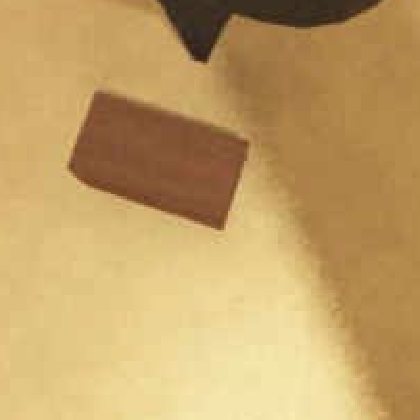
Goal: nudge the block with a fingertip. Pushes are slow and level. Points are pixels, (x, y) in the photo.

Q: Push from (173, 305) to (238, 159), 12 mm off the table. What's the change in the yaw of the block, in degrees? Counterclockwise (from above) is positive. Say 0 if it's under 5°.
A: 50
